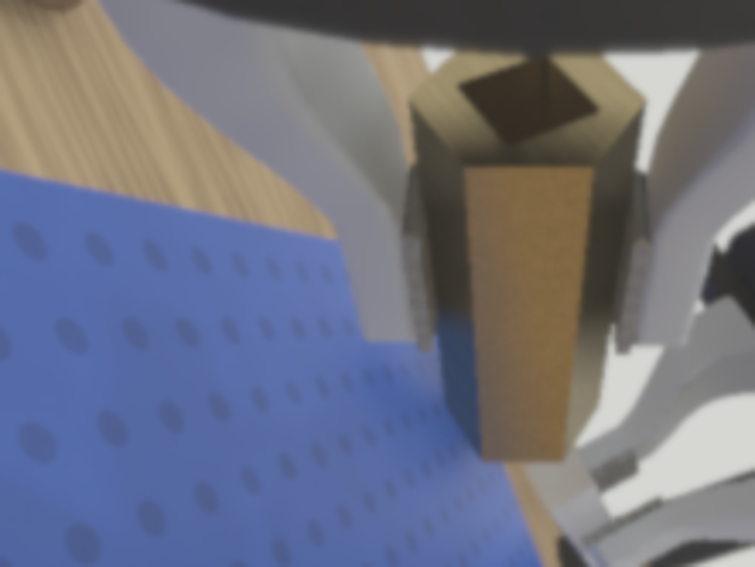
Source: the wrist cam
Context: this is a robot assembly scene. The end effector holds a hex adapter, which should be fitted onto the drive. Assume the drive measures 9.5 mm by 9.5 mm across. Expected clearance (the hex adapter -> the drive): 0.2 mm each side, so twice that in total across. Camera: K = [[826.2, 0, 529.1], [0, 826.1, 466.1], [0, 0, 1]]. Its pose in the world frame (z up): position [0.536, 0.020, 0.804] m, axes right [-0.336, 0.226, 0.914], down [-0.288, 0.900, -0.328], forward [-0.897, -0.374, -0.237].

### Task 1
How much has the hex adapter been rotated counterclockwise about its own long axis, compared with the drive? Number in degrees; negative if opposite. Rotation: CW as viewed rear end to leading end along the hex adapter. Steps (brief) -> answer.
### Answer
Across its leading end, its midline runs from (463, 435) to (578, 380)
Matched to the drive, that would run from (461, 431) to (581, 384)
So it's rolled about 5° counterclockwise
Final answer: 5
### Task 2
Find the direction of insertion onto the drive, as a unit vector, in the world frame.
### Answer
[-0.99, 0.00, -0.11]
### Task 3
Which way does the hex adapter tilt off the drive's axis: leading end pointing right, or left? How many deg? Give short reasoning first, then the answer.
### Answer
Leading end at (522, 407)
30 mm back along its center line: (525, 249)
If it were straight, that would be at (455, 298)
The difference has a component of 65.6 px right
At about 9.01 px/mm, that's 65.6 / 9.01 = 7.3 mm
Its rear end leans asin(7.3 / 30) = 14° that way, so its leading end points left
Final answer: 14° left
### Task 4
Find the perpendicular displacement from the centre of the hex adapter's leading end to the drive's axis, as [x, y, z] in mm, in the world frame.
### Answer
[0.1, -0.1, -0.8]
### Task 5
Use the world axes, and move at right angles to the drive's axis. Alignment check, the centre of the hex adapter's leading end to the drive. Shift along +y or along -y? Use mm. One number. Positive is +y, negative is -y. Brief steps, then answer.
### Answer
Move right ≈ -0.8 mm, along [-0.11, 0.23, 0.97]
Move down in the image ≈ 0.1 mm, along [0.03, 0.97, -0.23]
y: -0.8 × 0.23 + 0.1 × 0.97 = -0.1 mm
Final answer: -0.1
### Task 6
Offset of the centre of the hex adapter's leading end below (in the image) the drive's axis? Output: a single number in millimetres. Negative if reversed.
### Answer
-0.1
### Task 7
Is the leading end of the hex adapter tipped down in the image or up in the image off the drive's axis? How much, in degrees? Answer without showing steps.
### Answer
11° down
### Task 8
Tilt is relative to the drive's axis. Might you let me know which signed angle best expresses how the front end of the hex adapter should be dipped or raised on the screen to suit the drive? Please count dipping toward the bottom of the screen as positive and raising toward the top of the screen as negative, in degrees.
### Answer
-11°
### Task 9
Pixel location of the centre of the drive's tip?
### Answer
(559, 476)
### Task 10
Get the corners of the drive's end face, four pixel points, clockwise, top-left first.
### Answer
(524, 468), (571, 441), (596, 485), (548, 512)
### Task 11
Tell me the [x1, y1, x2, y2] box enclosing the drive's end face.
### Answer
[524, 441, 596, 512]
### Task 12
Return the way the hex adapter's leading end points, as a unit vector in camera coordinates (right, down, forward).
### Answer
[-0.02, 0.51, 0.86]
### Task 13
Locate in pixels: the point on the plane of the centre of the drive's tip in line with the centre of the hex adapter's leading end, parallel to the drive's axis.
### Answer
(564, 475)
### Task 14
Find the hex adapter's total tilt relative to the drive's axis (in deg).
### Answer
18
